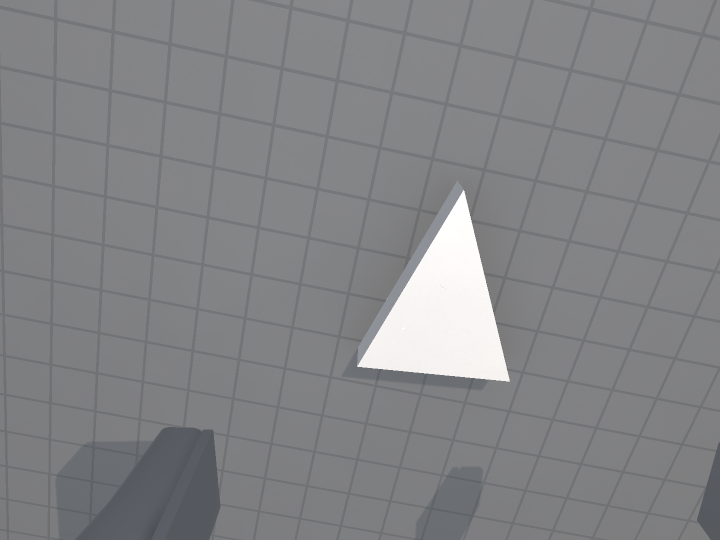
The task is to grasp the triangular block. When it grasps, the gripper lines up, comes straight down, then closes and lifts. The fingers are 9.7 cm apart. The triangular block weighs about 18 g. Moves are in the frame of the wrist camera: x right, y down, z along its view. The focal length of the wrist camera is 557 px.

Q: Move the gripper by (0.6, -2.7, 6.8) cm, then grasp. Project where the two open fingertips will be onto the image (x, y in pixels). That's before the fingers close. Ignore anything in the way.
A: (291, 309) and (594, 315)

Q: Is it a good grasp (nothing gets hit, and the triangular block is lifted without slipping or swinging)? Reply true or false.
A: true
